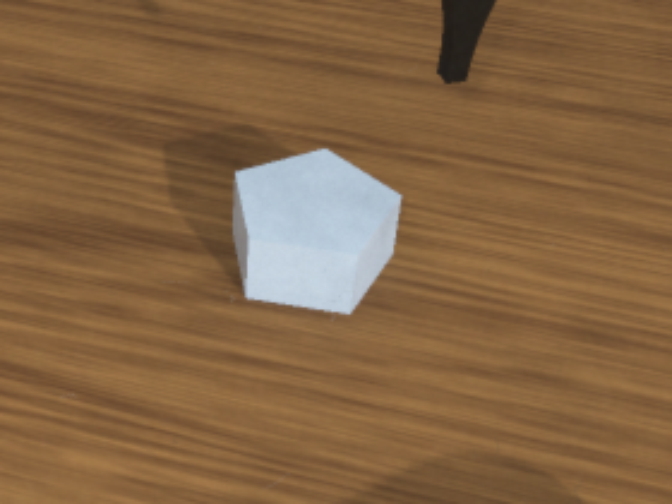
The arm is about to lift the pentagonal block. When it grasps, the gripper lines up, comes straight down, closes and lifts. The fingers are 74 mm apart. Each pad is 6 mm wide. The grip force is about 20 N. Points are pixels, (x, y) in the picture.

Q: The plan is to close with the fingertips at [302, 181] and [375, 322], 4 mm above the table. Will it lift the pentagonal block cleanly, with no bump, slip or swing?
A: Yes
